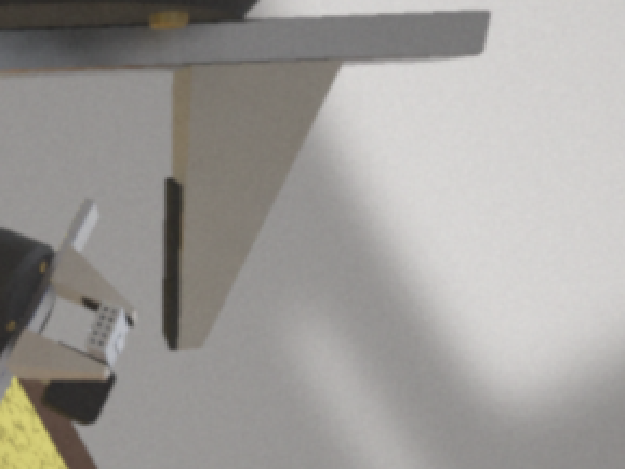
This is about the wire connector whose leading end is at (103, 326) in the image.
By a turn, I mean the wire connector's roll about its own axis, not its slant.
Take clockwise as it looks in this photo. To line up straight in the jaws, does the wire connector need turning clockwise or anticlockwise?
Clockwise
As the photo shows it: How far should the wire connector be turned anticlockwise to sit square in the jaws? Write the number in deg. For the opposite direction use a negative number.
-4
